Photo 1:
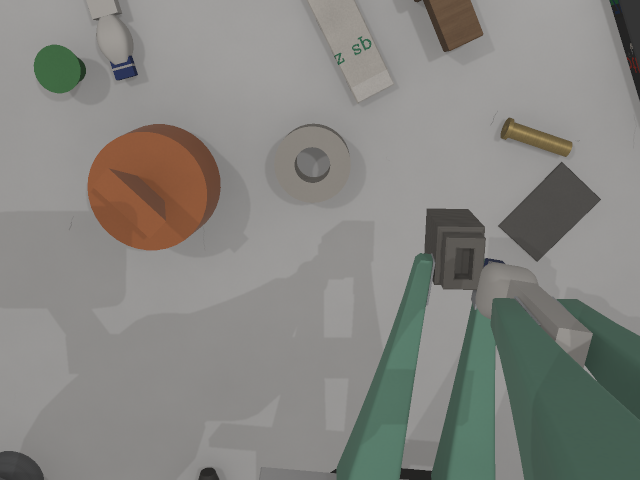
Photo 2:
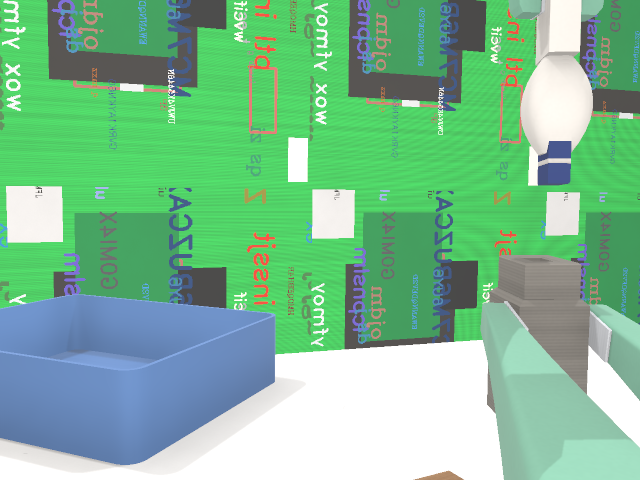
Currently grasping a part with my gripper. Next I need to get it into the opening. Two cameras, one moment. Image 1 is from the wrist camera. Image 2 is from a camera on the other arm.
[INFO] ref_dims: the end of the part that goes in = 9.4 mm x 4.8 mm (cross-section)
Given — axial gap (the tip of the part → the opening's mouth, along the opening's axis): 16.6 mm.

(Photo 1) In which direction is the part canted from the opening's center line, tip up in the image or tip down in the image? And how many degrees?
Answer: down, 3°
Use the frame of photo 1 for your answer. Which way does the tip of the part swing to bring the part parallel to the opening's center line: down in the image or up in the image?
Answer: up
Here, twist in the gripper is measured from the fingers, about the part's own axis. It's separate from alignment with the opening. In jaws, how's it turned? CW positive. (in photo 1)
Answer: +9°
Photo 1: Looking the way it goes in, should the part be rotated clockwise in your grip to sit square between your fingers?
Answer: No
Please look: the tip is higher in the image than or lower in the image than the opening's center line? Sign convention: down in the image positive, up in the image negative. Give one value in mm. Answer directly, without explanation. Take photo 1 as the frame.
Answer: -2
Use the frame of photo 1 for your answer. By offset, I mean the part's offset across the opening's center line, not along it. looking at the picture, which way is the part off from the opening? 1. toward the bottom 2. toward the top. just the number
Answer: 2
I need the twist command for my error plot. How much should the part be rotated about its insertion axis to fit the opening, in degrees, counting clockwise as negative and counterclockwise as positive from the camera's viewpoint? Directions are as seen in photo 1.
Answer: 9°
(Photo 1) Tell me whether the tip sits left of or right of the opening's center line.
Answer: right
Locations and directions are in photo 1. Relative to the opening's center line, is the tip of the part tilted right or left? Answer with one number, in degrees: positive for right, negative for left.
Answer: -1
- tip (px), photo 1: (489, 274)
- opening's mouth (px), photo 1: (464, 264)
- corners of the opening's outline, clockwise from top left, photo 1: (456, 248), (474, 249), (472, 280), (454, 279)
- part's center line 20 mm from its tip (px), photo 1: (508, 295)
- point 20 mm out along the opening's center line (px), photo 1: (477, 285)
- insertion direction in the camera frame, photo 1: [0.04, -0.25, 0.97]
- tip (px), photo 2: (553, 184)
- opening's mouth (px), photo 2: (537, 258)
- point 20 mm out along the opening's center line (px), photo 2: (540, 169)
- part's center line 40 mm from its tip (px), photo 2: (558, 4)
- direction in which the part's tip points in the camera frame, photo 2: [-0.01, 1.00, 0.04]
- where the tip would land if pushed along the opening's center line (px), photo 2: (550, 257)
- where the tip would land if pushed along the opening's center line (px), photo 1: (477, 258)
